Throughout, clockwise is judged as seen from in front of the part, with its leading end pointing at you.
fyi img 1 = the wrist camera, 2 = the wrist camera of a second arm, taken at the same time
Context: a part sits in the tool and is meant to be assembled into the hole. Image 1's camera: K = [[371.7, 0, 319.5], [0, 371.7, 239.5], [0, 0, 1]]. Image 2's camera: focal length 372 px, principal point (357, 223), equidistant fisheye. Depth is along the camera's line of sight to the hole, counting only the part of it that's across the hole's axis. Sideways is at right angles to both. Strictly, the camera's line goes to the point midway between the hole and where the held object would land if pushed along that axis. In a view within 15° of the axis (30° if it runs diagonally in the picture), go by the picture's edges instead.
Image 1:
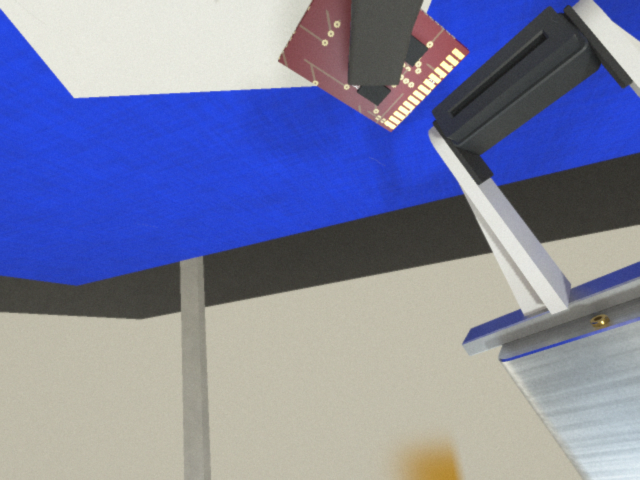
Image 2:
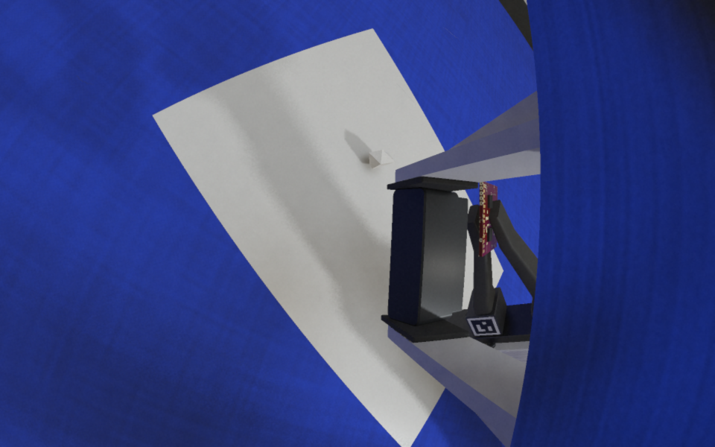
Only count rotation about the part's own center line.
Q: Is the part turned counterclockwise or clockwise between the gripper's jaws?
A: Clockwise

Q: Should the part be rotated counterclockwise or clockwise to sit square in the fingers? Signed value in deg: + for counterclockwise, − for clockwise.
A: 11
